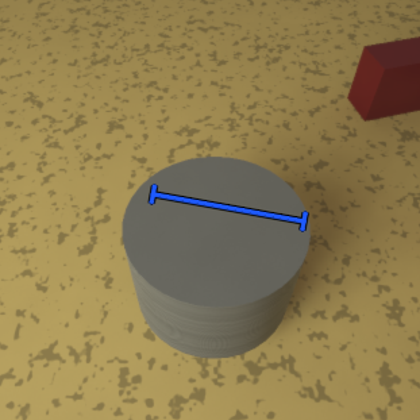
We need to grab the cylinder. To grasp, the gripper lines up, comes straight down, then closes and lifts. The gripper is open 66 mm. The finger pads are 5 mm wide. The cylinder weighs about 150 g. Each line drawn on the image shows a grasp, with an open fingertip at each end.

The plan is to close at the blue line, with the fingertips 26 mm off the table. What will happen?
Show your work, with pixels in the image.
Open fingertips: [153, 194] and [303, 221]
Way in: clear.
The fingers overlap it by 20 mm from their tips.
They meet a corner or a slope.
That's too steep for friction to hold.
Answer: It slips out as the fingers close.
